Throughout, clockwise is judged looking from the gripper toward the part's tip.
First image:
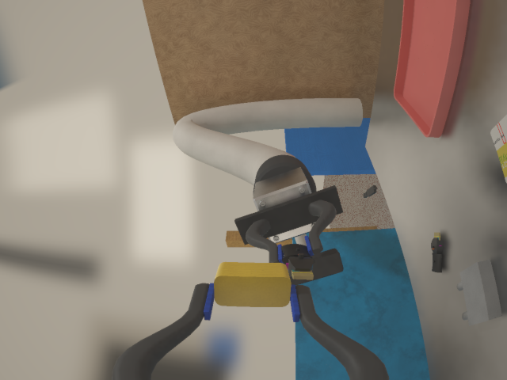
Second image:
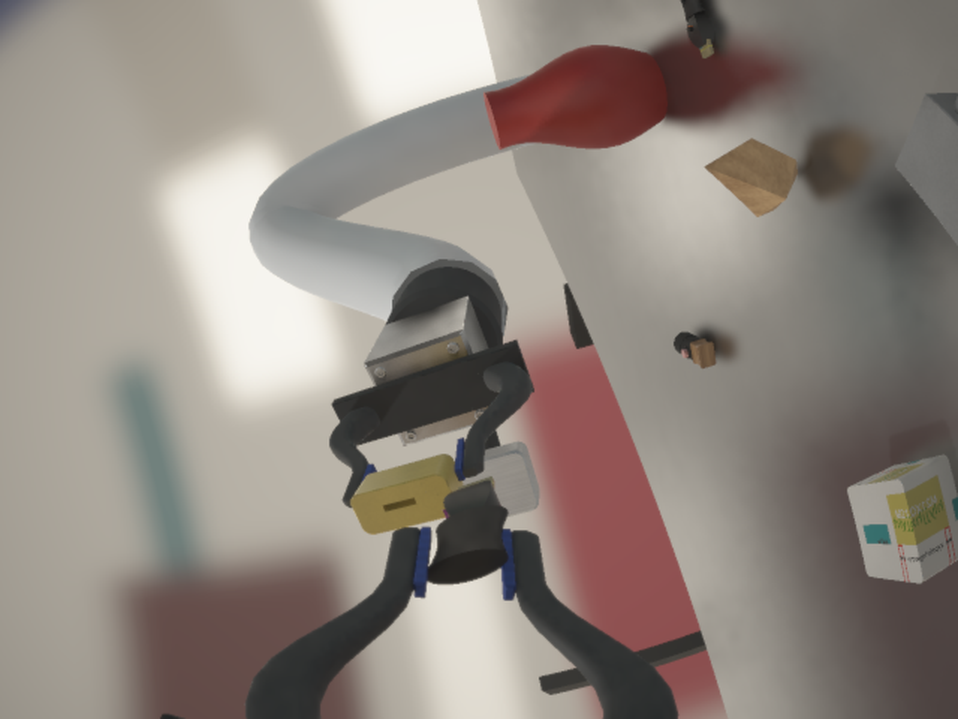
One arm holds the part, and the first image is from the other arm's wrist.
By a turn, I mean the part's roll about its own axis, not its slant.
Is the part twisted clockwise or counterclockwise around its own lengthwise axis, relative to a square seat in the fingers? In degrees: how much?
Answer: Counterclockwise, 24°
